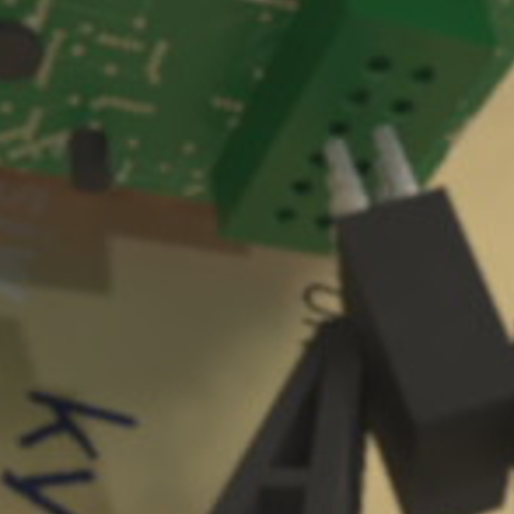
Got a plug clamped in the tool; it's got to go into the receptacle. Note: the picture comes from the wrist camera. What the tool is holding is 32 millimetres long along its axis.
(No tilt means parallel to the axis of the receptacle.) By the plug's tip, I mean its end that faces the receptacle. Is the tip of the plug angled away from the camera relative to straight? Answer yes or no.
no
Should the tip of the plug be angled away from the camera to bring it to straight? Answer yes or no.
yes
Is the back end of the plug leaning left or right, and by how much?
Right, 10°
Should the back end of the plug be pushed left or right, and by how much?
Left, 10°
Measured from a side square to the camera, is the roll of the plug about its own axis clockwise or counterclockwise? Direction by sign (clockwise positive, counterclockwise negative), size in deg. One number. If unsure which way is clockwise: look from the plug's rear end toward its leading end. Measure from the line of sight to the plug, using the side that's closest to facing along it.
11
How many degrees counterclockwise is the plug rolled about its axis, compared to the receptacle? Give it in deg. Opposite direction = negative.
27
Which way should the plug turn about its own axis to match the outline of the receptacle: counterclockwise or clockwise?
Clockwise
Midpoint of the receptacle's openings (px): (350, 150)
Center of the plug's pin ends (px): (360, 208)
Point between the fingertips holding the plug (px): (440, 378)
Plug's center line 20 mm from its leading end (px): (423, 366)
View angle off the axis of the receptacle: 50°
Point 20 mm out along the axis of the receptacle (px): (377, 299)
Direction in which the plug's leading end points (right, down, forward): [-0.34, -0.86, 0.37]
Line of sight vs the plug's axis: 59°
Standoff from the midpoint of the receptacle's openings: 8 mm
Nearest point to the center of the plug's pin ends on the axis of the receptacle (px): (360, 208)
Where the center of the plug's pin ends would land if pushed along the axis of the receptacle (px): (349, 150)
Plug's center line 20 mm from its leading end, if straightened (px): (388, 365)
